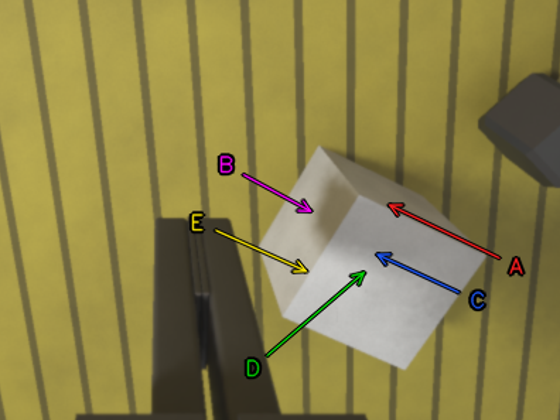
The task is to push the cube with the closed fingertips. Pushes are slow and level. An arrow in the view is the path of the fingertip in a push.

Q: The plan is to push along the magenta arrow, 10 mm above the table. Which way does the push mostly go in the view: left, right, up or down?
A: right

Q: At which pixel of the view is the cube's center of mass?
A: (359, 250)

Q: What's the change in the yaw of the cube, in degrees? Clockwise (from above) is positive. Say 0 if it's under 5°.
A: 0
